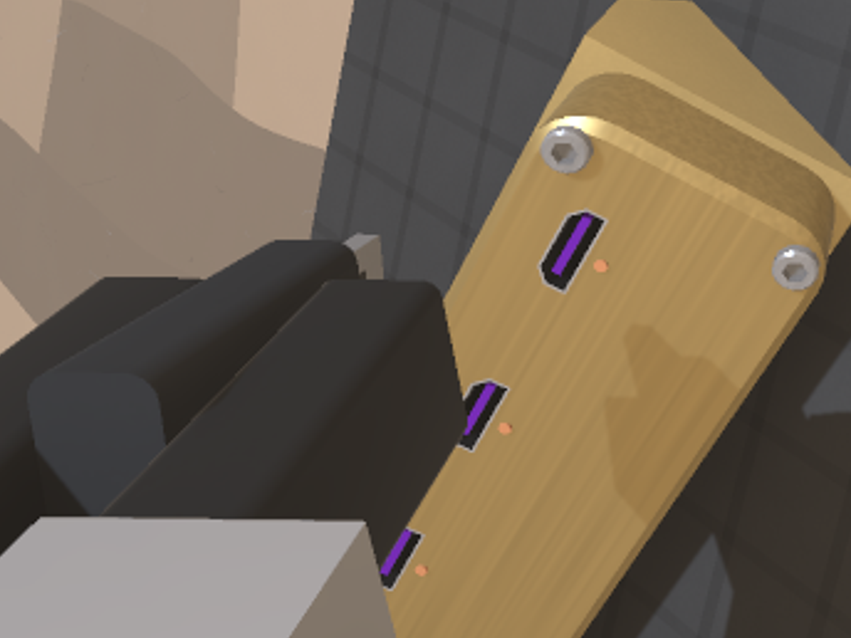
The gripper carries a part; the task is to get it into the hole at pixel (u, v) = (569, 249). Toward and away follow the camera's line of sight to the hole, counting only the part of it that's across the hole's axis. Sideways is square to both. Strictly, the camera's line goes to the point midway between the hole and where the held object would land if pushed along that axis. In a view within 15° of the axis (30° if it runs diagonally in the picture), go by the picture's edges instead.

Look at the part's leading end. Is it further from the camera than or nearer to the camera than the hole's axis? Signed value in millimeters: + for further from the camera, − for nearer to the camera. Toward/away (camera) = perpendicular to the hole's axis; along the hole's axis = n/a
-2.5
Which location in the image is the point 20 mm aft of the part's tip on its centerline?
(249, 380)
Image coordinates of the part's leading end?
(367, 290)
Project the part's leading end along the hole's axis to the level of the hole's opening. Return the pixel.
(474, 171)
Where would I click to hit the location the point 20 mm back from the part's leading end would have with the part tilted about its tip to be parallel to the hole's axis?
(257, 412)
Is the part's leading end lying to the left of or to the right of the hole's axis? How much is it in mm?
17.3 mm left
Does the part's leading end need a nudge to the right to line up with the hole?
Yes
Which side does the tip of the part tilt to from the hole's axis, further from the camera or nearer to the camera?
Further
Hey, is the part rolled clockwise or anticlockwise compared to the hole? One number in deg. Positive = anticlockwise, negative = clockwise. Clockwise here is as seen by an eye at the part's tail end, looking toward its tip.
31
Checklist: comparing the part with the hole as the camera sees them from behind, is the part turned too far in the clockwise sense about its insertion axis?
No
